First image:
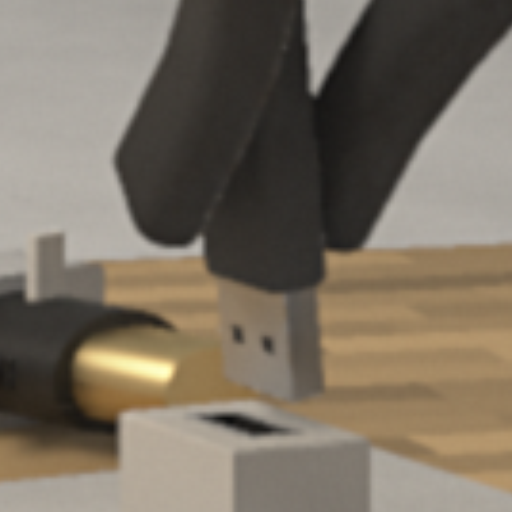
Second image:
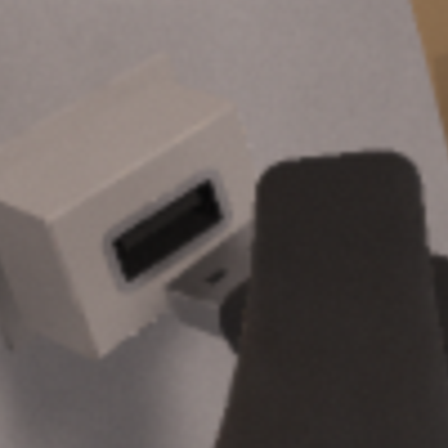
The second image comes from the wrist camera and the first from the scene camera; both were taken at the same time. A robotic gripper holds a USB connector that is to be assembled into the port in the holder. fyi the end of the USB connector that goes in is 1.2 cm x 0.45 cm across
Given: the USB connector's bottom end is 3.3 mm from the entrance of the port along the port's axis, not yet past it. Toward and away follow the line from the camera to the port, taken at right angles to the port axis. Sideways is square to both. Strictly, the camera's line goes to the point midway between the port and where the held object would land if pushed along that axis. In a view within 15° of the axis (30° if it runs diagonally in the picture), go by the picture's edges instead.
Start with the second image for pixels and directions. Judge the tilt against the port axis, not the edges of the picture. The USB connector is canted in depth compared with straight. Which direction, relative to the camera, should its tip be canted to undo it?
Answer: Toward the camera

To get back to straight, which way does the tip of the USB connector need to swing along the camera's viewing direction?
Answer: Toward the camera
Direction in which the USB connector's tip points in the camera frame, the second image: [-0.57, -0.09, 0.82]
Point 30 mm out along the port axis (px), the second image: (376, 310)

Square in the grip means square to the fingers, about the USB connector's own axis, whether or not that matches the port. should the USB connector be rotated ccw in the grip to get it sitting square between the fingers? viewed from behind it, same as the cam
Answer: no
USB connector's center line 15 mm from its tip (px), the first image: (263, 248)

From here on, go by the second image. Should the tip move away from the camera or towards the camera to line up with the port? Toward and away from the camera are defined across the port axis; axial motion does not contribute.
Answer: Towards

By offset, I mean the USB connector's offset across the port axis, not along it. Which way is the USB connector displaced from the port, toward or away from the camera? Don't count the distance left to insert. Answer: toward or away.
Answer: away

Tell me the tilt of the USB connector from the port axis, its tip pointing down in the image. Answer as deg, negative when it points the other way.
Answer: 2

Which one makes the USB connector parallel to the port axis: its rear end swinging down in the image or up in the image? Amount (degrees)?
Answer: 2° down

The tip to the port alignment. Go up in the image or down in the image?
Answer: Up
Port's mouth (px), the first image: (243, 424)
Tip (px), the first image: (274, 386)
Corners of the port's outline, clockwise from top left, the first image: (192, 416), (234, 412), (295, 432), (252, 436)
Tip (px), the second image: (217, 269)
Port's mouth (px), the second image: (168, 229)
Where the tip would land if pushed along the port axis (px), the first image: (274, 417)
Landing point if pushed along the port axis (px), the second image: (197, 261)
